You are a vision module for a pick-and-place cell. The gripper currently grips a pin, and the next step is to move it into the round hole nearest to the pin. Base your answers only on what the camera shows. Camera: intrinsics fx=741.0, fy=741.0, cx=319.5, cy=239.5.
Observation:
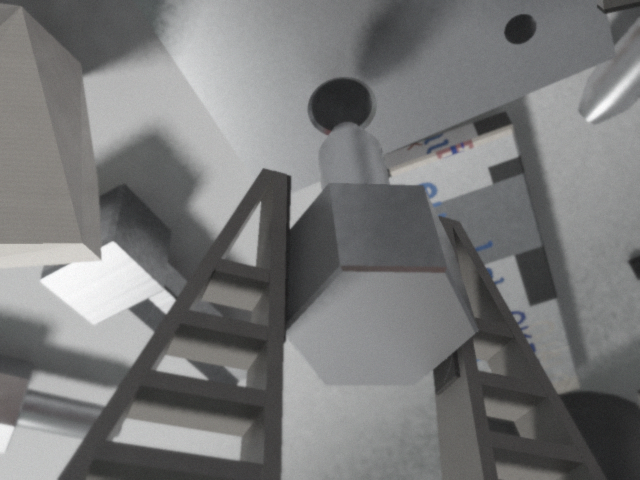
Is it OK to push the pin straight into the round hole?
Yes. It's lined up and straight, so push it straight in.
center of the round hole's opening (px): (342, 108)
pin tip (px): (346, 135)
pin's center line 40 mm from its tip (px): (376, 305)
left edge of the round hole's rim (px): (312, 113)
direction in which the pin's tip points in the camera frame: [-0.07, -0.66, 0.75]
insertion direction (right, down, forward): [-0.07, -0.65, 0.75]
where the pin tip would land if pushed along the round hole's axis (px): (341, 107)
